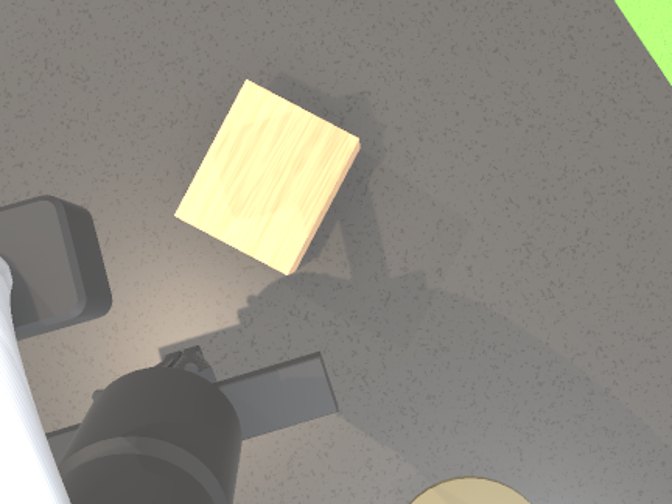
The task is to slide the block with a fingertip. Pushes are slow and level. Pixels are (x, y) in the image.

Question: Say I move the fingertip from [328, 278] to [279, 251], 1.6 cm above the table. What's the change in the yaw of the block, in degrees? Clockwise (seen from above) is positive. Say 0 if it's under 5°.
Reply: 20

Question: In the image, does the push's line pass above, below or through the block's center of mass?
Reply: Below it
